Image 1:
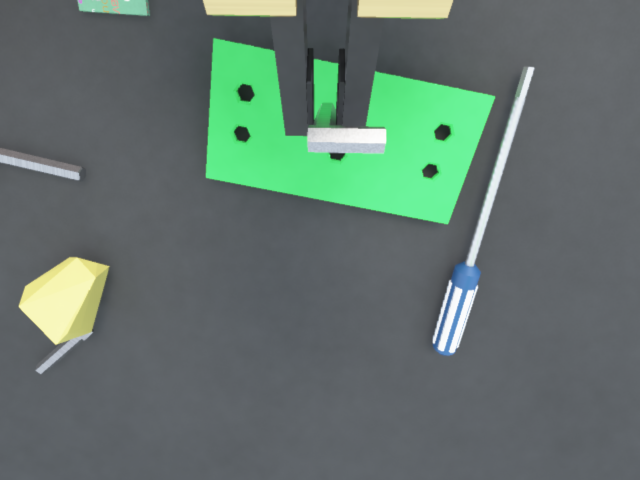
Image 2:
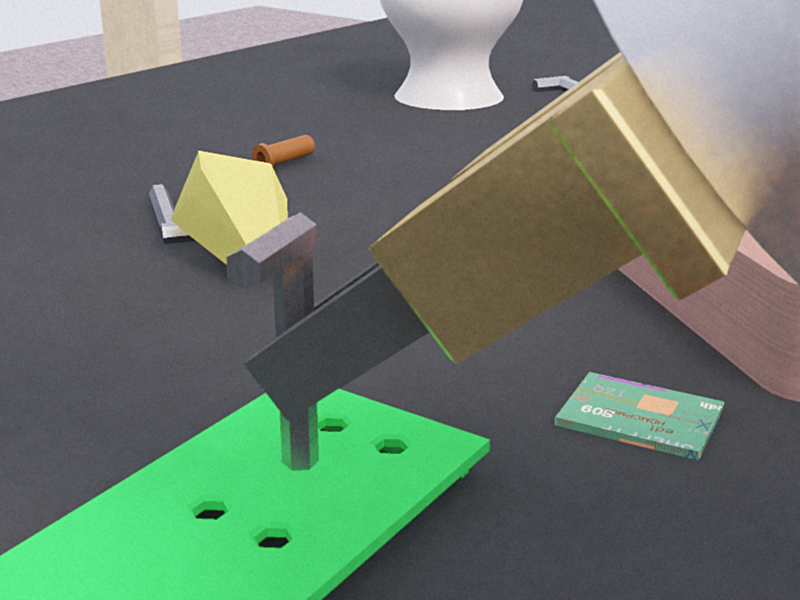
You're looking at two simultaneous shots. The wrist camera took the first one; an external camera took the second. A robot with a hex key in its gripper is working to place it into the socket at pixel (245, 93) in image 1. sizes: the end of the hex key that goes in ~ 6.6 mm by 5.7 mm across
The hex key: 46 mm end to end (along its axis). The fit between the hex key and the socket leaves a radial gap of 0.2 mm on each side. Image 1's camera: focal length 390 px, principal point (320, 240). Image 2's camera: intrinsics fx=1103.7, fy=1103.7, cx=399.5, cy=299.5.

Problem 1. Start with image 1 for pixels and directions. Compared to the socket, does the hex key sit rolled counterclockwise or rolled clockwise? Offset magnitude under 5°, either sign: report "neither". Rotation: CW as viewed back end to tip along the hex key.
counterclockwise
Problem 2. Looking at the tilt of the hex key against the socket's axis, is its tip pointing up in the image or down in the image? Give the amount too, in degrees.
0°
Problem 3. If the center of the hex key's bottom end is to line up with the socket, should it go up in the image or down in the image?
up
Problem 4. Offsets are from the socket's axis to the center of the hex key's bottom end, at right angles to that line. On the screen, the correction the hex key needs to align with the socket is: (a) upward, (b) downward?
(a) upward
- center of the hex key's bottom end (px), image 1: (327, 111)
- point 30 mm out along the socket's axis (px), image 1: (222, 105)
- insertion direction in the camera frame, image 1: [0.05, -0.45, 0.89]
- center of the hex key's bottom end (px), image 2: (300, 463)
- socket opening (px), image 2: (391, 443)
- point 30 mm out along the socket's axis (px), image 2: (391, 308)
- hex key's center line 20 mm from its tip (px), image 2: (296, 361)
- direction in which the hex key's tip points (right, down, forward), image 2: [0.00, 0.91, 0.41]
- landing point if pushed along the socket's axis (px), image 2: (302, 519)
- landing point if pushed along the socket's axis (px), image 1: (328, 106)
